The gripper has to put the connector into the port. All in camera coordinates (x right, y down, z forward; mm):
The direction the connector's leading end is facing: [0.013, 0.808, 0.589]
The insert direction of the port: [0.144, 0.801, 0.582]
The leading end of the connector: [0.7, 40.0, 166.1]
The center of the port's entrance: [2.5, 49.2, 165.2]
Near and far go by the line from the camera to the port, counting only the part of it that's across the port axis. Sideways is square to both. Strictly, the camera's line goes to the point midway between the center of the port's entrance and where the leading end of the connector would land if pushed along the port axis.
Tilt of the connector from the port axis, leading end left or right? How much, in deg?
Left, 7°
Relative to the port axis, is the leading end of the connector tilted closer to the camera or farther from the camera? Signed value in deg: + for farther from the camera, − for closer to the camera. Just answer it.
1
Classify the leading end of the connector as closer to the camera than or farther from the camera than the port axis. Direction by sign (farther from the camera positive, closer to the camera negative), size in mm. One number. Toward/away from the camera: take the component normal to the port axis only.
6
